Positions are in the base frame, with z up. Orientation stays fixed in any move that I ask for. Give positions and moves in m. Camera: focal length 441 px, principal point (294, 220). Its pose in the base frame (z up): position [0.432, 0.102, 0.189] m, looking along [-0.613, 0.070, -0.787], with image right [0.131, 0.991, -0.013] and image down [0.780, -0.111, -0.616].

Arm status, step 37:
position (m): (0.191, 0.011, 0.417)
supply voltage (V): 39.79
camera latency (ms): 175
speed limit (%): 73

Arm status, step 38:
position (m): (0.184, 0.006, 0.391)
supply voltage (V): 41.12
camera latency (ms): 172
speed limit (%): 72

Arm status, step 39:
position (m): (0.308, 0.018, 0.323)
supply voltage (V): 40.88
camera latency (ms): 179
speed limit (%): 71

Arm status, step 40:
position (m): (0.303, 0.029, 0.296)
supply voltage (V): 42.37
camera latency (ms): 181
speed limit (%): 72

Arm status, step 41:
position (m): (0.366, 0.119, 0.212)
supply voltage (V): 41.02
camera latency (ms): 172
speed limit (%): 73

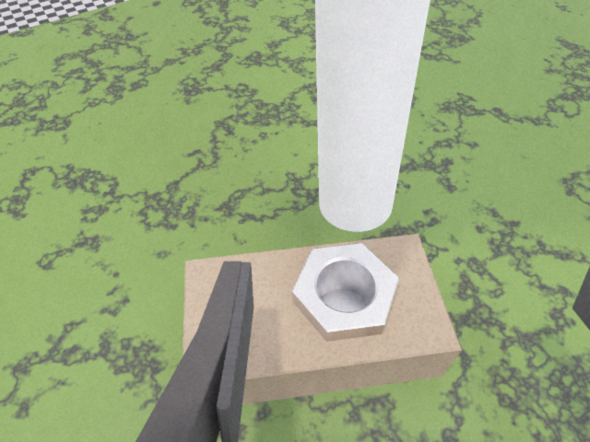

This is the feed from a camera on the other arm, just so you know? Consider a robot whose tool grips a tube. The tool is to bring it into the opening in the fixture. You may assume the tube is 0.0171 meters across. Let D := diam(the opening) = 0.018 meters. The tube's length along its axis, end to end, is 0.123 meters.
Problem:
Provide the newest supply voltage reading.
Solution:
41.02 V
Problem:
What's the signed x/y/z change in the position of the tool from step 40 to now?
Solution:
(0.063, 0.090, -0.084)
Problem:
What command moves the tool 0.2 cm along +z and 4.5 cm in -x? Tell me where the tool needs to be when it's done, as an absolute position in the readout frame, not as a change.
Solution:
(0.321, 0.119, 0.214)
